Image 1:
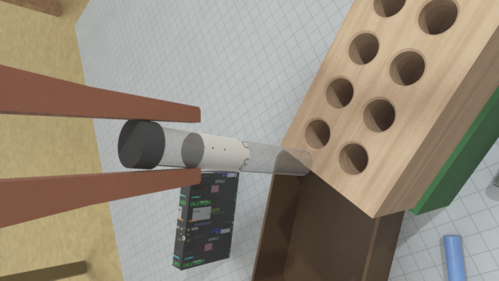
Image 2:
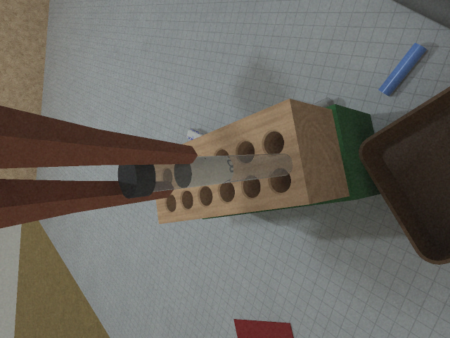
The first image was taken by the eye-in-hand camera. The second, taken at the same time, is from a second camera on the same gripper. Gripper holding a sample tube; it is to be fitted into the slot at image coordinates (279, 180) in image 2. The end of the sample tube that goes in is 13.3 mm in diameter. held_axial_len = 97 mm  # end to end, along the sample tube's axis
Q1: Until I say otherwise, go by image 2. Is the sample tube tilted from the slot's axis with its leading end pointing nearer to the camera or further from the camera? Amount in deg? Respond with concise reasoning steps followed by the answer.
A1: If it were straight, the sample tube would be seen about 34° from end-on
It's seen about 37° from end-on
Its rear end leans 37 - 34 = 3° further from the camera, so its leading end points nearer to the camera
Final answer: 3° nearer

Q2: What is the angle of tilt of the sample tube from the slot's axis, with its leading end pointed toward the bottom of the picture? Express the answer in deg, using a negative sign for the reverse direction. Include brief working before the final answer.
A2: Leading end at (284, 164)
50 mm back along its center line: (220, 169)
If it were straight, that would be at (224, 165)
The difference has a component of 3.7 px toward the bottom of the picture
At about 2.11 px/mm, that's 3.7 / 2.11 = 1.8 mm
Its rear end leans asin(1.8 / 50) = 2° that way, so its leading end points toward the top of the picture
Final answer: -2

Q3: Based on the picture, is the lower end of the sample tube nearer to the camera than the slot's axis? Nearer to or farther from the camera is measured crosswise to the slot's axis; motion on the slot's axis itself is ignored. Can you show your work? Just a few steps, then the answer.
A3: Image 2: leading end at (284, 164), slot at (279, 180)
Image 1: leading end at (302, 162), slot at (316, 134)
Let g be the gap along the axis, d the offset away from image 2's camera, and s the offset downward in image 2
s ≈ -9.7 mm
In image 2 it looks -3.6 mm out along the axis: 0.57 g + 0.82 d + 0.03 s = -3.6
In image 1 it looks 5.0 mm out along the axis: 0.54 g - 0.46 d + 0.71 s = 5.0
Solving: g = 11.7 mm, d = -12.1 mm
Final answer: yes

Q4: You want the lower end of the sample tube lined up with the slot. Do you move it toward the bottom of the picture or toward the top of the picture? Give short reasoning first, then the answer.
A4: Leading end at (284, 164), slot at (279, 180)
Gap along the axis ≈ 11.8 mm
Pushed straight in, it lands at (295, 164)
Its miss has a component of 15.4 px toward the top of the picture
Scale that way ≈ 1.59 px/mm
Offset = 15.4 / 1.59 = 9.7 mm
Final answer: down

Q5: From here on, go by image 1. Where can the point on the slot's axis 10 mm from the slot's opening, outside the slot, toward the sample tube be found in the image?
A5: (305, 132)

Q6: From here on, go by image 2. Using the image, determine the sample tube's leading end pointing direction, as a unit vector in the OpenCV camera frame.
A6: [0.74, -0.06, 0.68]

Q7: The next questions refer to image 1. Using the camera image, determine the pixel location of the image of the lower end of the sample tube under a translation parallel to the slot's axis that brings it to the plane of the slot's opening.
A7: (314, 162)

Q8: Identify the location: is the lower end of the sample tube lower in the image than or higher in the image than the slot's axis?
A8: lower
